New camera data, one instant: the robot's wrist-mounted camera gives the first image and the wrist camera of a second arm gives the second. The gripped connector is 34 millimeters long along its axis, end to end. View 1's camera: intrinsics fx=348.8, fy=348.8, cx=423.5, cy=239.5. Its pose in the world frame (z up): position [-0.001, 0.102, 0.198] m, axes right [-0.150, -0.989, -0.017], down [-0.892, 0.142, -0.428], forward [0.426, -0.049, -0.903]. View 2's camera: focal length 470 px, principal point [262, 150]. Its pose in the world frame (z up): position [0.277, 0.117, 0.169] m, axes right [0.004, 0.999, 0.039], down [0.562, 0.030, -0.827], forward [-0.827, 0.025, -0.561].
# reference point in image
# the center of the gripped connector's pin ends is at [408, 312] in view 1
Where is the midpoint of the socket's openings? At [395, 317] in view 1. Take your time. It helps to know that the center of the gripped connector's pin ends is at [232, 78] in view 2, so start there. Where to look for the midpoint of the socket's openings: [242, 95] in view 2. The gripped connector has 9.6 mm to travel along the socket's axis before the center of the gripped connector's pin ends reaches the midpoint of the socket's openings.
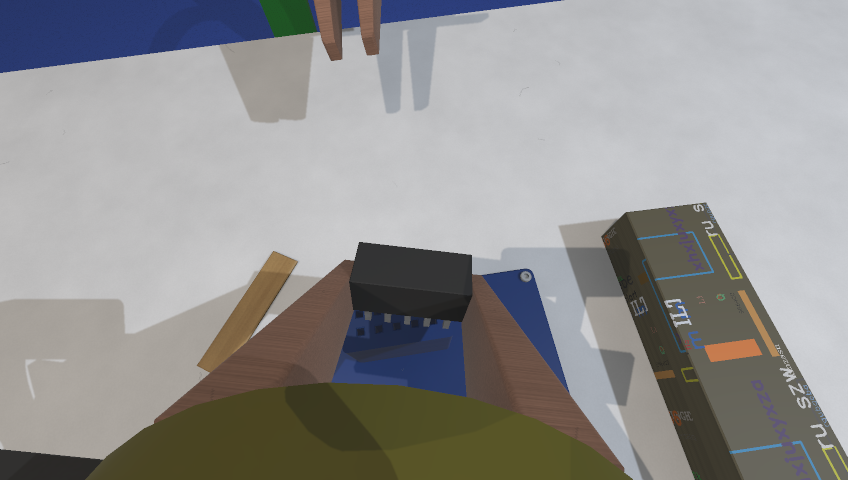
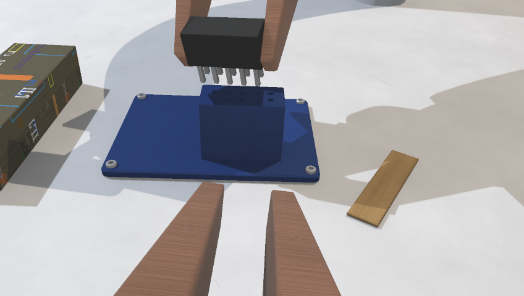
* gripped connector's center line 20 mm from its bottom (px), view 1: [411, 288]
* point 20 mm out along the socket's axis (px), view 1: [391, 305]
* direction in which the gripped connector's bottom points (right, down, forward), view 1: [-0.09, 0.62, 0.78]
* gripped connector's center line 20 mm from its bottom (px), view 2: [226, 49]
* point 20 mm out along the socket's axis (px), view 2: [243, 63]
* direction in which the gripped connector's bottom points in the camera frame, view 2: [0.10, 0.68, 0.72]
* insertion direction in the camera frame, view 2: [-0.04, 0.83, 0.56]
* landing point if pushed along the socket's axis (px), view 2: [232, 94]
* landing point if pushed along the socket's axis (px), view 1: [409, 318]

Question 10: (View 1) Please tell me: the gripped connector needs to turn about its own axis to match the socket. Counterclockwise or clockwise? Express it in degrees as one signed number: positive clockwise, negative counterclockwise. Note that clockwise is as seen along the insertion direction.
-13.5

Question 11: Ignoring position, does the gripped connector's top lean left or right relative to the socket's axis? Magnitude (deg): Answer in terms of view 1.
6.1 degrees right

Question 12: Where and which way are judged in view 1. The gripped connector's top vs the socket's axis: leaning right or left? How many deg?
6.1 degrees right

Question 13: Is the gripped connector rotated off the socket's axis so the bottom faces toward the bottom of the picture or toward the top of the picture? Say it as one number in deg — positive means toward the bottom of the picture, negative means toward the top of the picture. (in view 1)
13.4
